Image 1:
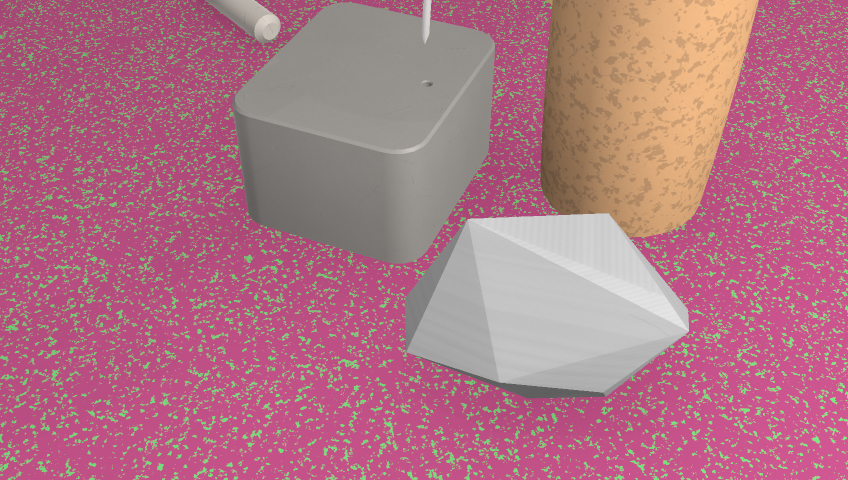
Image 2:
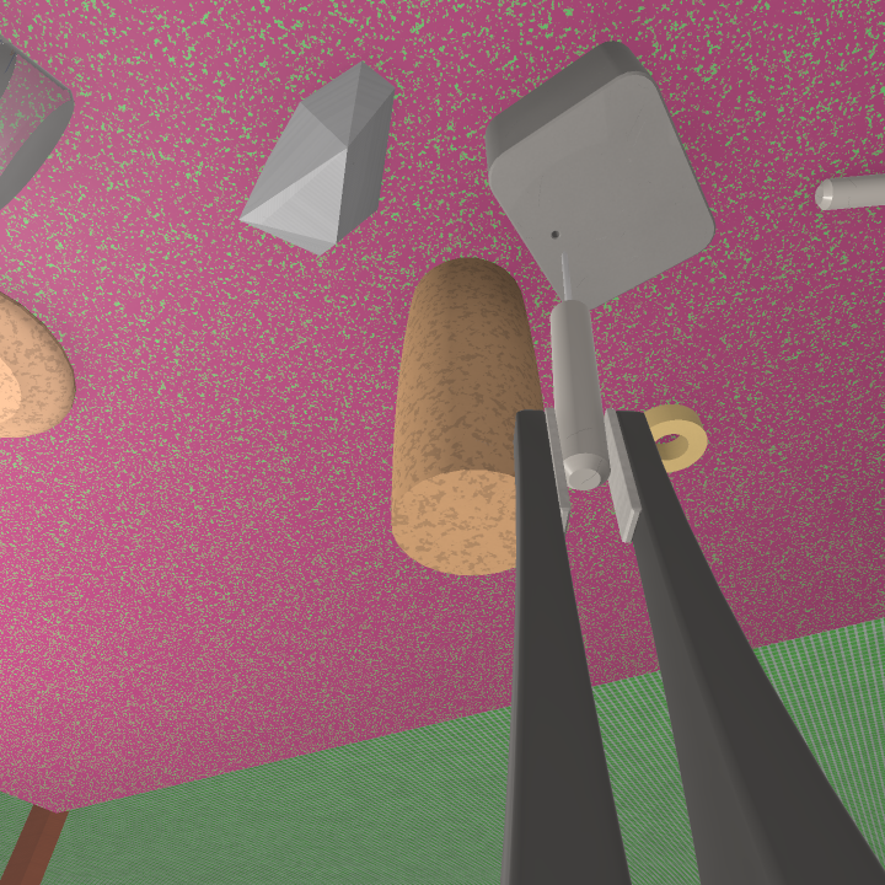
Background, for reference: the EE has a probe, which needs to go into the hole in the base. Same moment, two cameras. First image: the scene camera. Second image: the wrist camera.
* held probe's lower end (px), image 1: (424, 43)
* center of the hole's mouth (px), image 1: (427, 83)
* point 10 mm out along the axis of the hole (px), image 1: (427, 47)
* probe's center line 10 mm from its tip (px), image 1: (427, 6)
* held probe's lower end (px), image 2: (564, 251)
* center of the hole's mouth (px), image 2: (556, 234)
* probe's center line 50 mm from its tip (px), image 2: (573, 351)
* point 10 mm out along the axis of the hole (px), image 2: (559, 250)
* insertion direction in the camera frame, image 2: [0.00, -0.67, 0.74]
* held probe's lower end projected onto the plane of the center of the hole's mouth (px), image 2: (560, 234)
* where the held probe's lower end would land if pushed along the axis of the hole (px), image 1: (424, 81)

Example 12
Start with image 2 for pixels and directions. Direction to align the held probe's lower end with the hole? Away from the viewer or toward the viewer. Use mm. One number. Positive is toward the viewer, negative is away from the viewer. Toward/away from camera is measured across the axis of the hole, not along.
0

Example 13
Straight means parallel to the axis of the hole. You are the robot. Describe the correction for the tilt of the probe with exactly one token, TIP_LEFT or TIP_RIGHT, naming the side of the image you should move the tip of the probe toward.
TIP_LEFT

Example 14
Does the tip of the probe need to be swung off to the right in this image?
No.
